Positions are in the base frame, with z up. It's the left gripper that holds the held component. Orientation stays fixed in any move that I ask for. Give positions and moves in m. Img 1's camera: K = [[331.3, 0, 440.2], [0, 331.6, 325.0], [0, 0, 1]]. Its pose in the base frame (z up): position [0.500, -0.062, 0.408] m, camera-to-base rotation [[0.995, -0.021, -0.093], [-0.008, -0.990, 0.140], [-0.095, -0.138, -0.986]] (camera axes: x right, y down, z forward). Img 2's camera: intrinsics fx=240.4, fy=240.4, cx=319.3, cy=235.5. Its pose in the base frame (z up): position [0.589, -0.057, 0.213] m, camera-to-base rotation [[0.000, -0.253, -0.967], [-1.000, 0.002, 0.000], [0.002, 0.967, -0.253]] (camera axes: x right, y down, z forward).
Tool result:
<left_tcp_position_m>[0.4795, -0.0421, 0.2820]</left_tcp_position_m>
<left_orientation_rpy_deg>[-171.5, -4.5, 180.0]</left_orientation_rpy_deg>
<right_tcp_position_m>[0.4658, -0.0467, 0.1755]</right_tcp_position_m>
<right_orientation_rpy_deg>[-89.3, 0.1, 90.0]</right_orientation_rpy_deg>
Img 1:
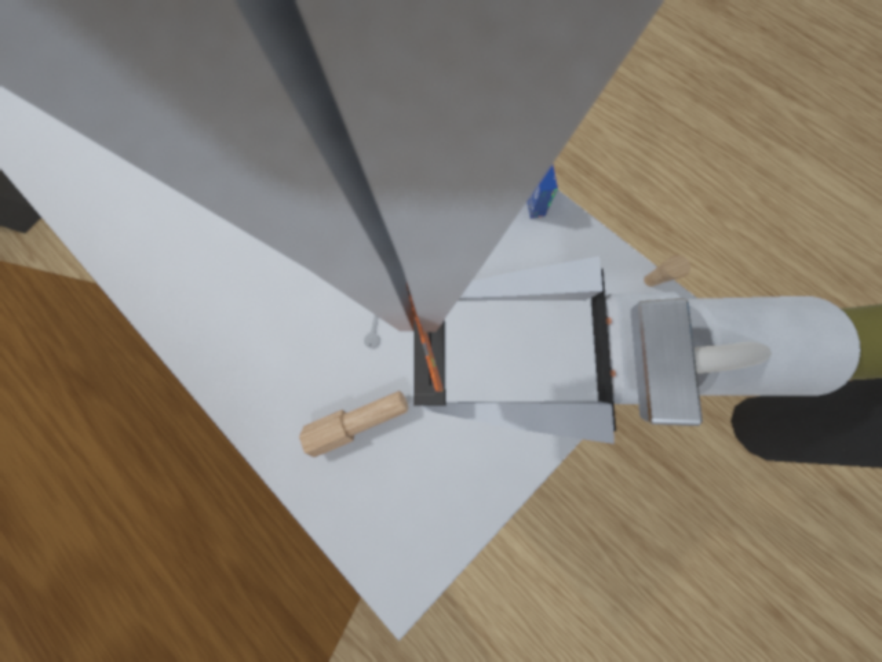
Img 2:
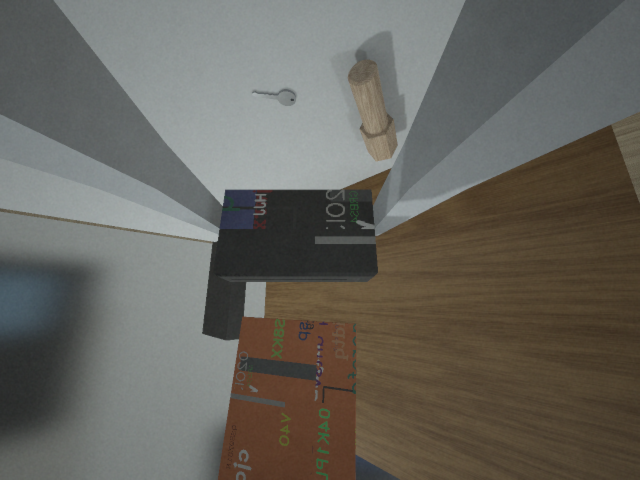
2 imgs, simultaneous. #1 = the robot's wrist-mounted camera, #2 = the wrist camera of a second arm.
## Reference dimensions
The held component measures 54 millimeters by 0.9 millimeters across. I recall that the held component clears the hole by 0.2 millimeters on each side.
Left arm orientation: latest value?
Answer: [-171.5, -4.5, 180.0]

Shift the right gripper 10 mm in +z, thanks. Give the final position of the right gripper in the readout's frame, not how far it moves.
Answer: [0.4658, -0.0467, 0.1855]
